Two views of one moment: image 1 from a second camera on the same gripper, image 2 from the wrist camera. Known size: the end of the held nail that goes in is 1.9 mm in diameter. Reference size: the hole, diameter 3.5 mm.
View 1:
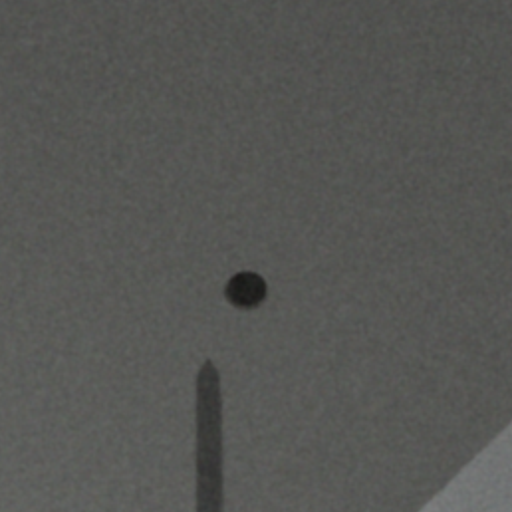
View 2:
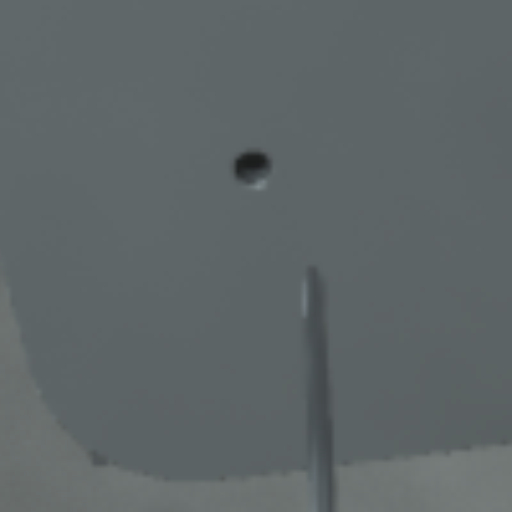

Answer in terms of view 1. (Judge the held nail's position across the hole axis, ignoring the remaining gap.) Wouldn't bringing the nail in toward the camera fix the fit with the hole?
No
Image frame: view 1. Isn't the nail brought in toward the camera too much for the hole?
Yes
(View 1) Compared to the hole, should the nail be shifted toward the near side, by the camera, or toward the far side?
Toward the far side, 4.4 mm.
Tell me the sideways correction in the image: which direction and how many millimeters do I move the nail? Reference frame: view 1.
Right, 3.3 mm
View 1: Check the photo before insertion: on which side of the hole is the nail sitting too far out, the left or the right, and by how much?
The left, 3.3 mm
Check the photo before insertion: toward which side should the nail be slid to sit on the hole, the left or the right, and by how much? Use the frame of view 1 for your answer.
The right, 3.3 mm
